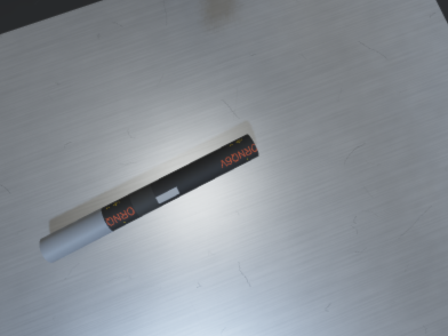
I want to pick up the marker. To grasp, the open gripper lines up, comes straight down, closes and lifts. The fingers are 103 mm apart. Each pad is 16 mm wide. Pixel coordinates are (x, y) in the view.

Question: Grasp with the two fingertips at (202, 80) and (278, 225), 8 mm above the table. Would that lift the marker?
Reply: Yes
